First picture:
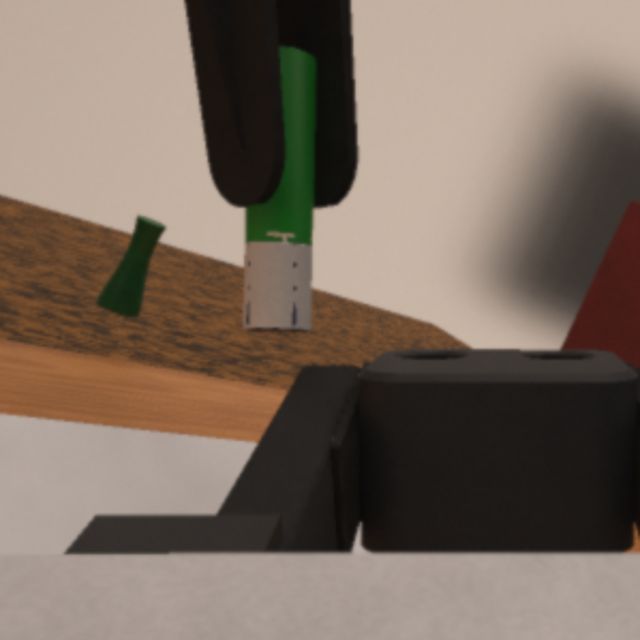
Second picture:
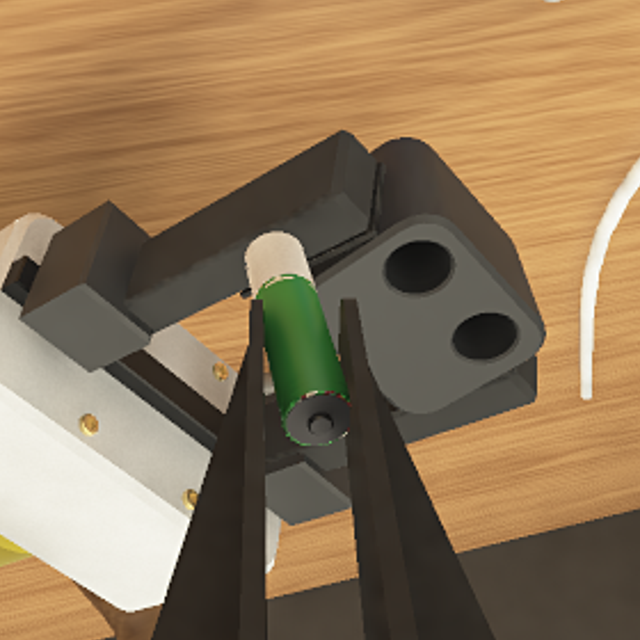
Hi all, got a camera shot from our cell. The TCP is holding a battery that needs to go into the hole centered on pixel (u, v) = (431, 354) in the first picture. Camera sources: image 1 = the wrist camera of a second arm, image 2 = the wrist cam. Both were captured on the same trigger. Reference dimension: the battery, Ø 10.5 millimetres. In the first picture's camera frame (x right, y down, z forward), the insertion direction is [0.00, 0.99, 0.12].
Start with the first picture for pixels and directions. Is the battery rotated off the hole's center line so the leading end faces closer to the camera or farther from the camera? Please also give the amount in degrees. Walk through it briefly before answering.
If it were straight, the battery would be seen about 85° from end-on
It's seen about 92° from end-on
Its tail end leans 92 - 85 = 7° farther from the camera, so its leading end points closer to the camera
So: 7° closer
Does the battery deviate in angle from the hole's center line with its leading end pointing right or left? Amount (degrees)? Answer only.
2° left
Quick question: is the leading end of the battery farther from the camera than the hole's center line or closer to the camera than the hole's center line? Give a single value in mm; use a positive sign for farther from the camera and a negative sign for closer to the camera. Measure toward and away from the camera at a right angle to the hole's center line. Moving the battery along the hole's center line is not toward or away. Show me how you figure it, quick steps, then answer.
The first picture: leading end at [277, 331], hole at [431, 354]
The second picture: leading end at [273, 256], hole at [418, 269]
Let g be the gap along the axis, d the offset away from the first picture's camera, and s the offset to the right in the first picture
s ≈ -25.6 mm
In the first picture it looks 3.9 mm out along the axis: 0.99 g + 0.12 d + 0.01 s = 3.9
In the second picture it looks -23.9 mm across the axis (right is positive): 0.84 d + 0.55 s = -23.9
Solving: g = 5.6 mm, d = -11.7 mm
So: -11.7
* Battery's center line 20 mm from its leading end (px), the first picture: [279, 206]
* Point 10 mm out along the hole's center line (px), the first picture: [431, 298]
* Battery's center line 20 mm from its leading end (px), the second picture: [292, 322]
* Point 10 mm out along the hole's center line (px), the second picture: [426, 303]
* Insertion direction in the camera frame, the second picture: [0.00, -0.63, 0.78]
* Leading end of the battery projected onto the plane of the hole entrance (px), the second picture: [272, 238]
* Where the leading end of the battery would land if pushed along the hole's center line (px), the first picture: [278, 366]
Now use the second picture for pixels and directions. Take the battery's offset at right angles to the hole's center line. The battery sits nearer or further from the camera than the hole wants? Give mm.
Nearer, 12.4 mm.
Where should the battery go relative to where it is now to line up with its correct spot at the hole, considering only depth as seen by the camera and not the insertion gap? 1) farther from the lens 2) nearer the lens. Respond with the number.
1
